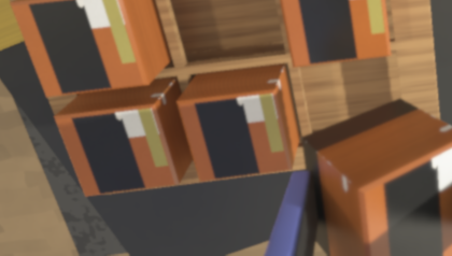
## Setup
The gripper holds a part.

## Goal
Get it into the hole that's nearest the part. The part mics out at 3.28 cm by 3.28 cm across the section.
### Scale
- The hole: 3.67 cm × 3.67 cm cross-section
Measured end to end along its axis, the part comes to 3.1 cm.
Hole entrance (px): [353, 99]
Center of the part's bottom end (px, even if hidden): [357, 165]
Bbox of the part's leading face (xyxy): [303, 100, 403, 234]
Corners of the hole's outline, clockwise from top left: [296, 61], [396, 49], [405, 133], [312, 145]
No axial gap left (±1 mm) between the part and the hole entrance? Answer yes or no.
No
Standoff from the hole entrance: 41.3 mm
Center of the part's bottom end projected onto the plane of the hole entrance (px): [360, 94]
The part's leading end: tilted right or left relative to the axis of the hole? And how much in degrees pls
Left, 32 degrees
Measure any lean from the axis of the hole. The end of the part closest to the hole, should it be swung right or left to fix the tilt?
It should be swung right.
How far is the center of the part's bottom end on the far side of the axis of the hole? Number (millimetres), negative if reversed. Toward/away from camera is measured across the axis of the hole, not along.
-2.1
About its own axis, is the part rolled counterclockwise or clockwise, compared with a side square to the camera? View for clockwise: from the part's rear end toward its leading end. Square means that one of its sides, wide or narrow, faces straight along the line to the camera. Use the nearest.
Clockwise
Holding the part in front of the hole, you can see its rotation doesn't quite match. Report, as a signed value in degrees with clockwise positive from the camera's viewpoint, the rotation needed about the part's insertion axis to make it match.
-3 degrees
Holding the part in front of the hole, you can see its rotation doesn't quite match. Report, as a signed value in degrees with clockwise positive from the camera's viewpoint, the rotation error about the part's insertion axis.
+3 degrees
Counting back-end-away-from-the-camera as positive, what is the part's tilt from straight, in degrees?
-10 degrees
